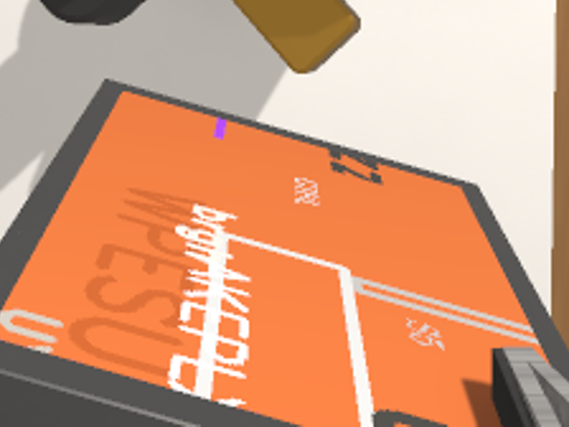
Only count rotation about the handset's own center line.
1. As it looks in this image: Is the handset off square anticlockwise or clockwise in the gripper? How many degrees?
16 degrees clockwise

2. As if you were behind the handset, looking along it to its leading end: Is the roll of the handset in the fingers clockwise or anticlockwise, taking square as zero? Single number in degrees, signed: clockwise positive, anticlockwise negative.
+16

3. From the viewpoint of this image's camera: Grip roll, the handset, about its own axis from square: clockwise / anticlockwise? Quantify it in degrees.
16 degrees clockwise
